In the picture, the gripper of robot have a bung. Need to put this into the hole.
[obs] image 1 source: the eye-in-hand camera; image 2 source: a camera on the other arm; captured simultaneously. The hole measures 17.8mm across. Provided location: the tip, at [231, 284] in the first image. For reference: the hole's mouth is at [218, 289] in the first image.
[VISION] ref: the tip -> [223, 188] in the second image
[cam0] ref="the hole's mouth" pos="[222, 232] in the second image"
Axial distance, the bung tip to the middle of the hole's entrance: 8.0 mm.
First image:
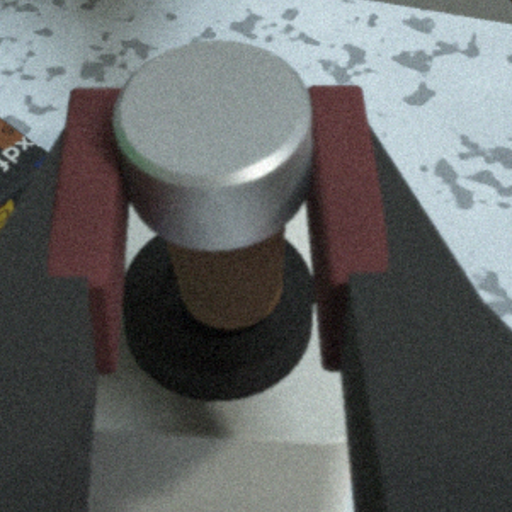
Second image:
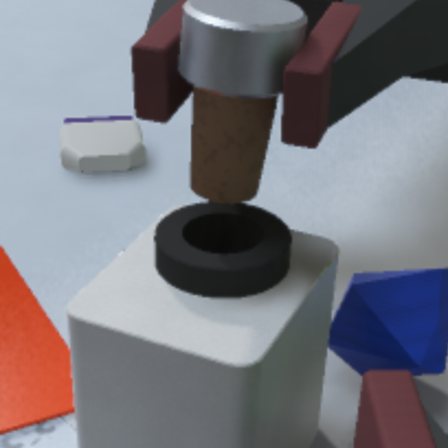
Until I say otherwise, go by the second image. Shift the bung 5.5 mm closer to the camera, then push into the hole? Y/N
No. Swing the bung's top 5 deg left, pivoting on its tip. Then make that move, and push it straight in.
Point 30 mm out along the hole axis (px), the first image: [216, 154]
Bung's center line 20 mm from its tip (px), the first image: [221, 199]
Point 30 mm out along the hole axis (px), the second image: [227, 101]
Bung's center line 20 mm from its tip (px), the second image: [234, 99]
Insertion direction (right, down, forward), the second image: [0.00, 0.81, 0.59]
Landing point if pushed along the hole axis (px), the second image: [222, 220]
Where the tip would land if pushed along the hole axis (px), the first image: [231, 316]
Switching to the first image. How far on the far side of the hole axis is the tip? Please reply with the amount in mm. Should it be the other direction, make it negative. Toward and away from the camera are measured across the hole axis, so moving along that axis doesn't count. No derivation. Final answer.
-5.1
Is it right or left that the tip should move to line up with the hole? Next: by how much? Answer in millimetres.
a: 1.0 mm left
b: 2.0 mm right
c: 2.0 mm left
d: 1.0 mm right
c
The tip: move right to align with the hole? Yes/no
No
